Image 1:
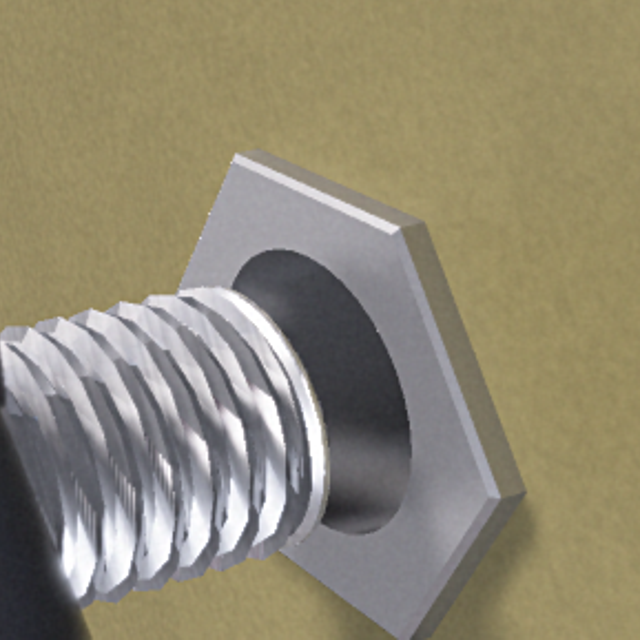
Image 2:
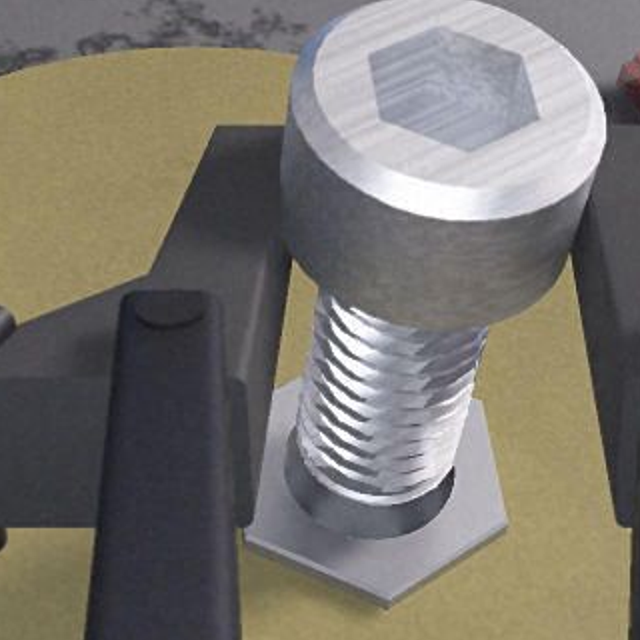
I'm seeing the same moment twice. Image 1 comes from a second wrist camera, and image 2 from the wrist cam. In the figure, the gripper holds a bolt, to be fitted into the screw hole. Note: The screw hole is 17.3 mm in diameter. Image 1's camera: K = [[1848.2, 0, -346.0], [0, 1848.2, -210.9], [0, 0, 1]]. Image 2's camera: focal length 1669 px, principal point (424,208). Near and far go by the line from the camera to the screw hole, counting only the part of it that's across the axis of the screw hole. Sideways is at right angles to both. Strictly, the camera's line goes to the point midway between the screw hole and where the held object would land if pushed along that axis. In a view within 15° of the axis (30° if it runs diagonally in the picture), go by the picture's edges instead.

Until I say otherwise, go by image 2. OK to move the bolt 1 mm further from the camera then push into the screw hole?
Yes. It's already straight, so go ahead.
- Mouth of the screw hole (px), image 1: (311,389)
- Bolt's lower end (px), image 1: (250,412)
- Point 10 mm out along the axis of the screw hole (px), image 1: (175,424)
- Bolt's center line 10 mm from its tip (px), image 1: (109,448)
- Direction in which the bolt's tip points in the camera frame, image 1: [0.94, -0.10, 0.33]
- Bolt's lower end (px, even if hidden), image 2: (374,440)
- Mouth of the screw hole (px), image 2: (369,464)
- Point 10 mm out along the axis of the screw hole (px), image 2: (381,405)
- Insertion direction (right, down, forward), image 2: [-0.14, 0.68, 0.72]
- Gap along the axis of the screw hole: 5 mm
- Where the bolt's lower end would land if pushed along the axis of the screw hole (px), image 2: (368,469)
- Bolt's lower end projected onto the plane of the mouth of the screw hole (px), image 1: (317,395)
